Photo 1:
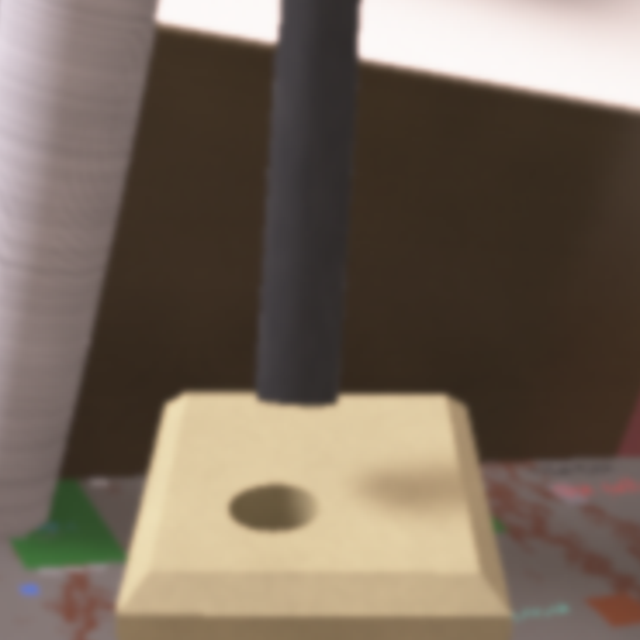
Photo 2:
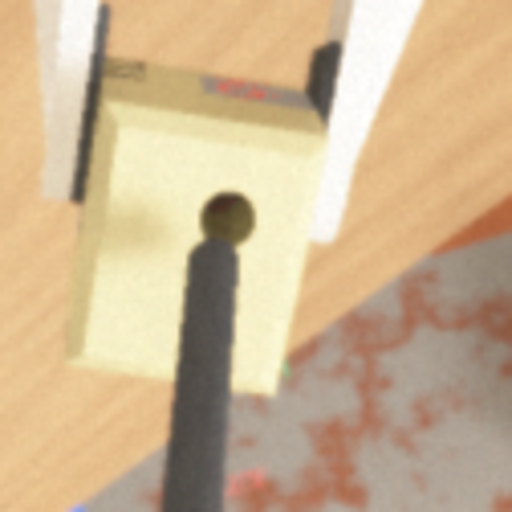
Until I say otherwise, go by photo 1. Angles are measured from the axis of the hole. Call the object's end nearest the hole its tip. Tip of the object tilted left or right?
Left

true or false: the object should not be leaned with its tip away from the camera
false

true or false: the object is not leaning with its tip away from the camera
true

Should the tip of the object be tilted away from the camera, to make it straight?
Yes

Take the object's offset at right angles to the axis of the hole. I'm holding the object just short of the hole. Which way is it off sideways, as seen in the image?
Right.

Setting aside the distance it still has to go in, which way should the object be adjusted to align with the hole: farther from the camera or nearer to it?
Nearer
